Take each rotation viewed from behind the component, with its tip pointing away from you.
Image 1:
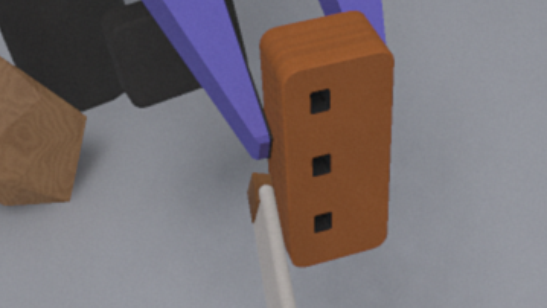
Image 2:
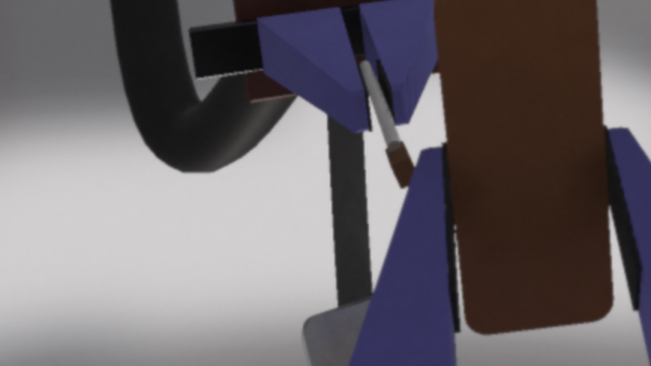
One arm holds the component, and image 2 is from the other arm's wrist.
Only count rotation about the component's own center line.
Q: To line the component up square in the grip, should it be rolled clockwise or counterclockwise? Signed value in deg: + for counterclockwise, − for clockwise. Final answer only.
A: 16.8
